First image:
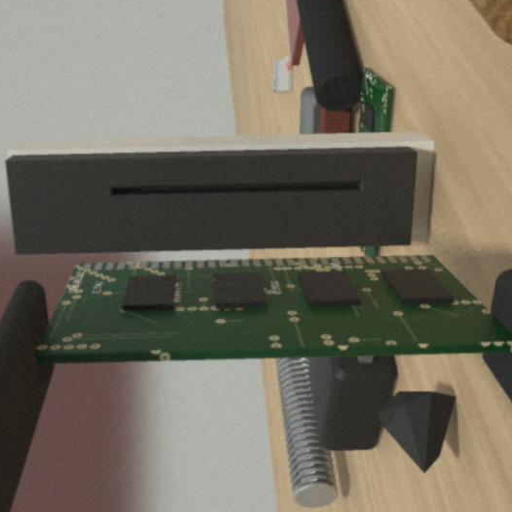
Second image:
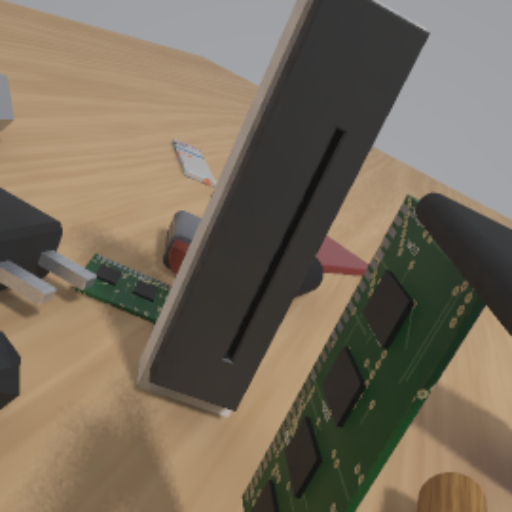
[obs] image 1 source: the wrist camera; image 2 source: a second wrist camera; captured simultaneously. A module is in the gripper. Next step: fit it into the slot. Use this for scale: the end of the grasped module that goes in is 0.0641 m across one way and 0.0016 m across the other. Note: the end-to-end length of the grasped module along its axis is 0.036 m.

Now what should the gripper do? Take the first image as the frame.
It's lined up and straight, so slide it straight in.

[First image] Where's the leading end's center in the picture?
(255, 262)

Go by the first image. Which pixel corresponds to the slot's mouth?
(236, 189)

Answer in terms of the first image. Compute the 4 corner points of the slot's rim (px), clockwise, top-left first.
(115, 188), (358, 182), (357, 190), (115, 195)

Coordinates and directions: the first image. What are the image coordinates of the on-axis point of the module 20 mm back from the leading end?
(266, 306)

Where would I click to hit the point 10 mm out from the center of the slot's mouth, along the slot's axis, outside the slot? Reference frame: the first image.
(239, 198)

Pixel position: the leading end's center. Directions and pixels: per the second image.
(320, 360)

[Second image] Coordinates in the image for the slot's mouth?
(280, 253)

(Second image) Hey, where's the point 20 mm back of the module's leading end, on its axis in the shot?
(343, 421)

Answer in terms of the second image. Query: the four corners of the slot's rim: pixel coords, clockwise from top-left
(335, 132), (342, 135), (232, 358), (225, 356)

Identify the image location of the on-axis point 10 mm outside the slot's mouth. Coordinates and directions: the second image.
(285, 267)

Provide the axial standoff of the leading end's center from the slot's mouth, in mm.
57.1

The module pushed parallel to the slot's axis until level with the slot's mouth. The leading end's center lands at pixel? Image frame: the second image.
(280, 253)

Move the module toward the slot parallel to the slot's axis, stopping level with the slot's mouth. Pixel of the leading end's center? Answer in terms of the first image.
(236, 189)
